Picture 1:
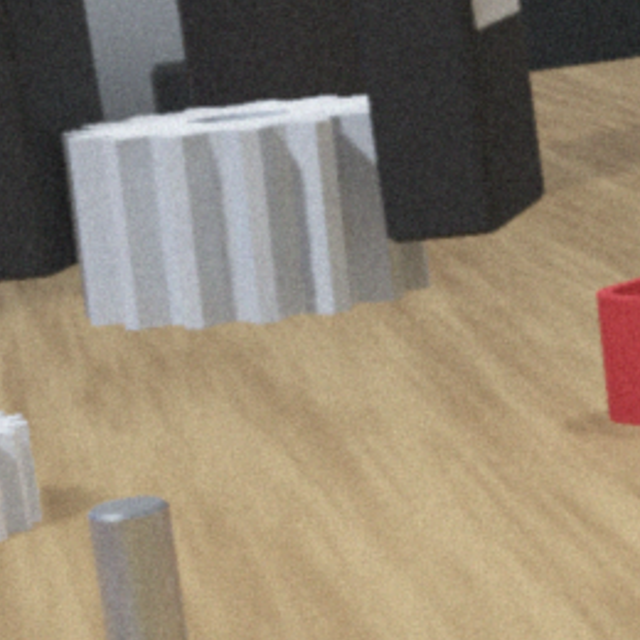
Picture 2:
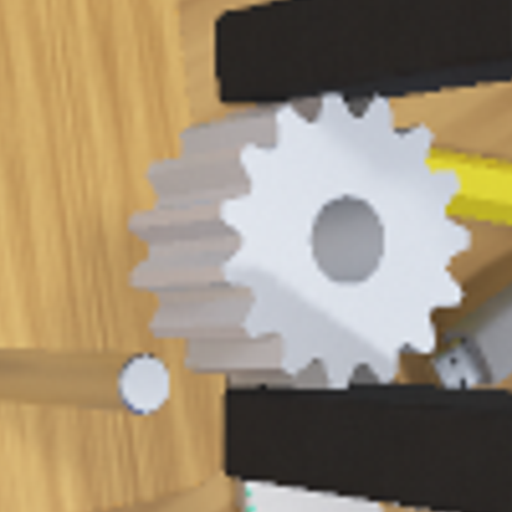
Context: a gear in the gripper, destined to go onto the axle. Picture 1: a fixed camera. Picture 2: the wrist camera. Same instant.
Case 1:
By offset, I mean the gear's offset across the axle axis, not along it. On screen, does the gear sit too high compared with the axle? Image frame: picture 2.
Yes

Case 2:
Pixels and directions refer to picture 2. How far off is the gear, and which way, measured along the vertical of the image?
15.1 mm toward the top
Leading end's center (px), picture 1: [259, 298]
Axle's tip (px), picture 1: [127, 505]
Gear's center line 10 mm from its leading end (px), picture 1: [245, 180]
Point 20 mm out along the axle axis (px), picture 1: [93, 280]
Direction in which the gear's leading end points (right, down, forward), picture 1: [0.10, 0.96, 0.25]
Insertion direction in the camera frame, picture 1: [0.12, 0.96, 0.27]
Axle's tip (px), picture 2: [146, 383]
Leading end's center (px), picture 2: [246, 249]
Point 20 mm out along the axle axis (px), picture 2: [261, 391]
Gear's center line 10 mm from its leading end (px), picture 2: [310, 243]
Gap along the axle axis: 17.4 mm
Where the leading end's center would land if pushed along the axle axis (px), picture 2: [147, 255]
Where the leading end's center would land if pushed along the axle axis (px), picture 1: [286, 498]

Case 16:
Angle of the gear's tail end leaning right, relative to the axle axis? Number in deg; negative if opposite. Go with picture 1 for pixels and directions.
1

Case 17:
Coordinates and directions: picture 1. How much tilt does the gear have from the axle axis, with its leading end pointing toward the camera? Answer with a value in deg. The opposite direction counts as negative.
1
